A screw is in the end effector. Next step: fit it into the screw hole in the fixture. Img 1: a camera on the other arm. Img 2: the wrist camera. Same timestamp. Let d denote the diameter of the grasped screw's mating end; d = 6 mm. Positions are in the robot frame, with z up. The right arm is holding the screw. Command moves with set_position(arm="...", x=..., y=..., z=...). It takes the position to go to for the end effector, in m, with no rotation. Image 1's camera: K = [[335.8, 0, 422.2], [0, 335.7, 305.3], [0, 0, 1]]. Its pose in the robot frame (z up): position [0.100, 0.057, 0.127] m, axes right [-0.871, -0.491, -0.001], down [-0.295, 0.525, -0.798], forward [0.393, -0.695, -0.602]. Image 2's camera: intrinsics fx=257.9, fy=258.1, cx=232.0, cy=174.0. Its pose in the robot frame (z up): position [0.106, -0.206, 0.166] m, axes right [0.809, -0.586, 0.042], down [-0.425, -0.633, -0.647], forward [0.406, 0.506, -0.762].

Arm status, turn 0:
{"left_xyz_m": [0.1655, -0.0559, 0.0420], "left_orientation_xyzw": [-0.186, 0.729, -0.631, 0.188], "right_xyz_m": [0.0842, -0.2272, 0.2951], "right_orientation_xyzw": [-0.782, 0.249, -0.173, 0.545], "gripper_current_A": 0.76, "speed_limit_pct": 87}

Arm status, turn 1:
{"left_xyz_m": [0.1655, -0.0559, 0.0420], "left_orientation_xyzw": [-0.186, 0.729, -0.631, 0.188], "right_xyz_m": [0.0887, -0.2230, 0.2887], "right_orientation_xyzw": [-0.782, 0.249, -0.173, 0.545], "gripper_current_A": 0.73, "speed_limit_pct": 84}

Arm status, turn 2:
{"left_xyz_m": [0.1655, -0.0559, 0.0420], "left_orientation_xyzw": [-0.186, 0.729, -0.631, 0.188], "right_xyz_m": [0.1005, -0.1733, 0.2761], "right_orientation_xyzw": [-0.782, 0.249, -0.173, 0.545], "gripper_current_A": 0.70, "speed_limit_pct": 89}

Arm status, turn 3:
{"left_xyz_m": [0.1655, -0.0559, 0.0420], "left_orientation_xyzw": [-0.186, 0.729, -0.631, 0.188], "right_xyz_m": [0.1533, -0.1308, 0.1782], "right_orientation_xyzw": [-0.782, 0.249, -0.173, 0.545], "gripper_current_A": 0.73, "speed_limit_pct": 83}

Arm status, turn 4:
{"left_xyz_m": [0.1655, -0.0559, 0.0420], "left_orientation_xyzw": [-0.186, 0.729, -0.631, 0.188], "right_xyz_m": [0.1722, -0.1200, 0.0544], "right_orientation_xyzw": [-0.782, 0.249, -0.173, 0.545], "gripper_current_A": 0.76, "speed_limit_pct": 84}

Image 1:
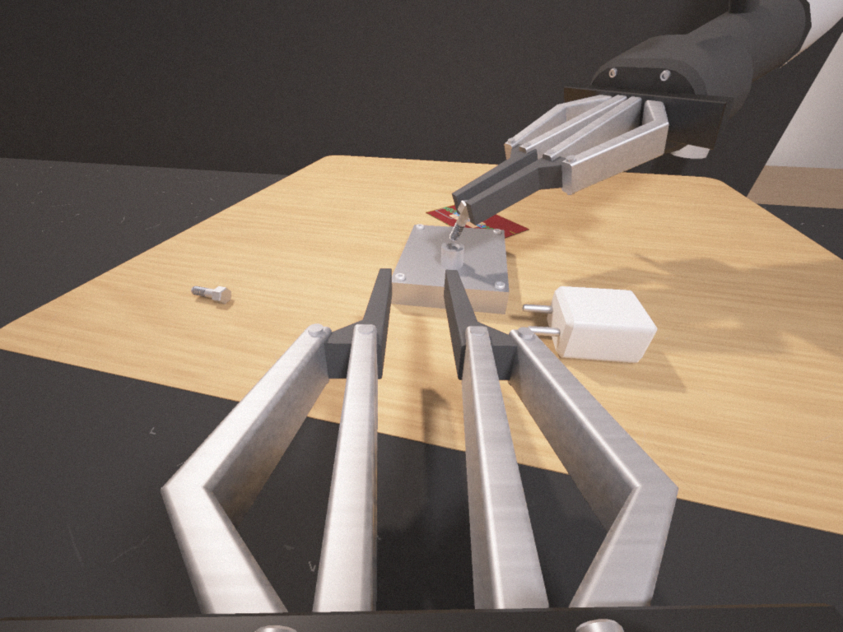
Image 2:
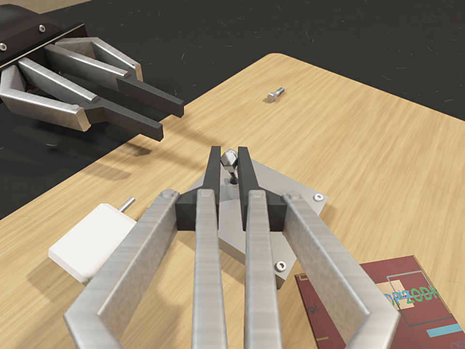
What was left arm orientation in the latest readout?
[-0.186, 0.729, -0.631, 0.188]
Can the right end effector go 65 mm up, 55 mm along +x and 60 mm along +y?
set_position(arm="right", x=0.2272, y=-0.0600, z=0.1194)
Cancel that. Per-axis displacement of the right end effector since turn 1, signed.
[0.0835, 0.1030, -0.2343]
